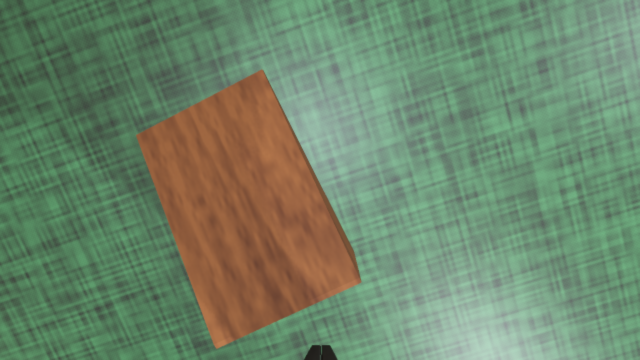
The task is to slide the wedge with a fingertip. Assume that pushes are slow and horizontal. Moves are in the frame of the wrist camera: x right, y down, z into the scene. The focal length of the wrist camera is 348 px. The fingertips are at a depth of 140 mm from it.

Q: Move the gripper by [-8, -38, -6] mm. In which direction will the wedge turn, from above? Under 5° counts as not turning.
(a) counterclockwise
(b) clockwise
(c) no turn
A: a
